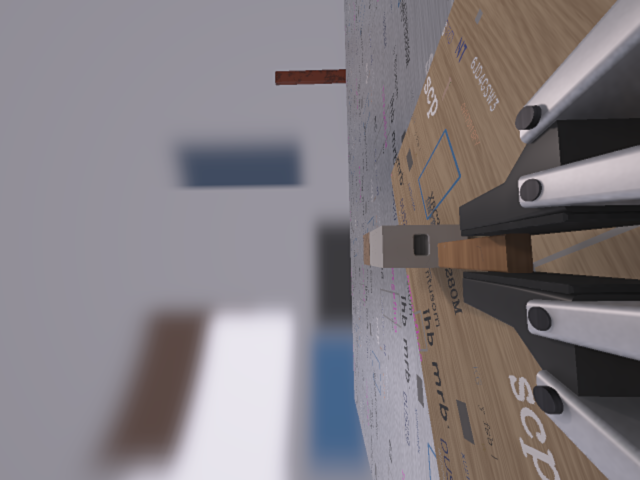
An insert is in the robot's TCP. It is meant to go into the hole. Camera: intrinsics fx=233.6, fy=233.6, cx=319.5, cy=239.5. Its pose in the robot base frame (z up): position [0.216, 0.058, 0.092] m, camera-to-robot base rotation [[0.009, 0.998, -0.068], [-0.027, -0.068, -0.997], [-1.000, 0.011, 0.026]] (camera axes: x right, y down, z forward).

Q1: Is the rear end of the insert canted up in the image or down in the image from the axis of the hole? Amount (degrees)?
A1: 1° up
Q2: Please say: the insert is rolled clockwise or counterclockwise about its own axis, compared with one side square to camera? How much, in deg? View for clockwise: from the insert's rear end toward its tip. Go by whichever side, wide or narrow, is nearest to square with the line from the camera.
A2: 1° clockwise
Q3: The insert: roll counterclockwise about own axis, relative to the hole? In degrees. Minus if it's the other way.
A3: 0
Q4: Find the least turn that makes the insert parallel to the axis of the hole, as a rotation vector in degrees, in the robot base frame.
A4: [0, 0, -1]
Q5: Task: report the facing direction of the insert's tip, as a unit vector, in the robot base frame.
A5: [0.01, -1.00, 0.00]
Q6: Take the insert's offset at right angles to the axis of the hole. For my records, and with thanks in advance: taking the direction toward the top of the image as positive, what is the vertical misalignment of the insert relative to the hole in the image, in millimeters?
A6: -6.2 mm
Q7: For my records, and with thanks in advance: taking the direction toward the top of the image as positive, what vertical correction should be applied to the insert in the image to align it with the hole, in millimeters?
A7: +6.2 mm
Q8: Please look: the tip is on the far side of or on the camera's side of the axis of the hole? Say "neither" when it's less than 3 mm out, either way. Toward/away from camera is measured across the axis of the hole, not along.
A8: neither
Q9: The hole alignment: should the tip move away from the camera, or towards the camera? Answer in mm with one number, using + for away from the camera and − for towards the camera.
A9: 1.9
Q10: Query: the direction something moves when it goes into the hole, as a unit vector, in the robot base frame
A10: [0.00, -1.00, 0.00]
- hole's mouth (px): (421, 244)
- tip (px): (446, 255)
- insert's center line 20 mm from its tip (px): (473, 254)
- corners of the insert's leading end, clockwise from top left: (437, 242), (453, 242), (454, 267), (438, 267)
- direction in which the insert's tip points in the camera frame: [0.03, 0.08, 1.00]
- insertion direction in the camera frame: [0.03, 0.07, 1.00]
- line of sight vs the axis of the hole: 22°
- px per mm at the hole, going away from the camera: 1.7
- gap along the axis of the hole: 31.7 mm
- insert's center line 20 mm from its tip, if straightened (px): (473, 254)
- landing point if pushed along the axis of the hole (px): (419, 255)
